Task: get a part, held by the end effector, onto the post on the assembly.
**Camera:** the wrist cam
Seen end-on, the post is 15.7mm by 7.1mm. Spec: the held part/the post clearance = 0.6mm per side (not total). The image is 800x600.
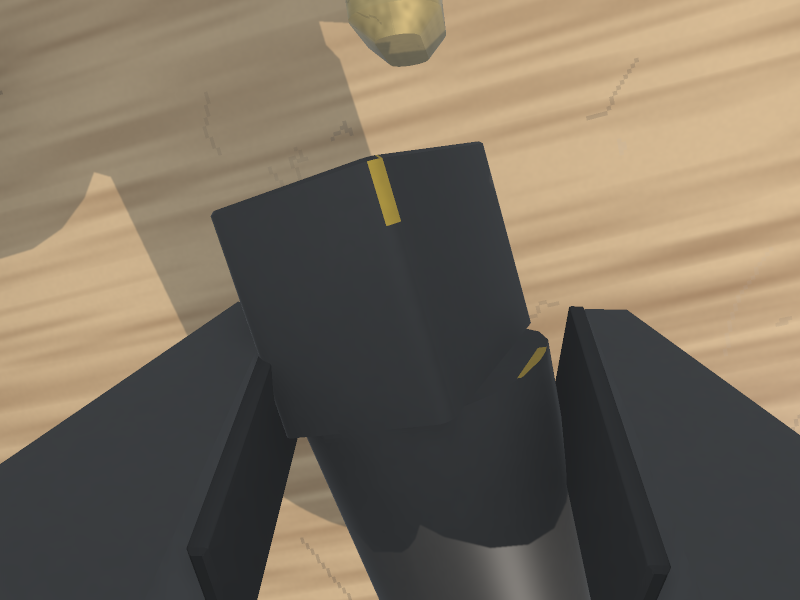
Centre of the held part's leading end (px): (361, 172)

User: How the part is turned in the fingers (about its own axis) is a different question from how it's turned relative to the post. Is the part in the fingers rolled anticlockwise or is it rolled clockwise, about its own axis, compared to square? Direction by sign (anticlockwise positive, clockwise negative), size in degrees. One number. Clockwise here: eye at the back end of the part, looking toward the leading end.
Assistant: 23

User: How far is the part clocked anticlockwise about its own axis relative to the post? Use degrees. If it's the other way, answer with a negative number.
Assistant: 19

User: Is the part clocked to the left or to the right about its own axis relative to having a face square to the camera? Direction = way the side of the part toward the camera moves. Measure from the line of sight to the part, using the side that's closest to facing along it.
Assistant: Left
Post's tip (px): (404, 51)
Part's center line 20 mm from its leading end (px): (426, 385)

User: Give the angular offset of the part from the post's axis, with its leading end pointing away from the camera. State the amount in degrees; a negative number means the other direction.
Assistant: 1
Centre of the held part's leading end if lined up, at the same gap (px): (418, 164)
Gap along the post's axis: 9 mm

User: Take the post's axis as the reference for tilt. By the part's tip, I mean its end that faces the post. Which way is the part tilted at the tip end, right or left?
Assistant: Left

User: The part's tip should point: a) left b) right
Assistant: b
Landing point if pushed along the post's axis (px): (345, 61)
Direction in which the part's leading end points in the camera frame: [-0.29, -0.94, -0.16]
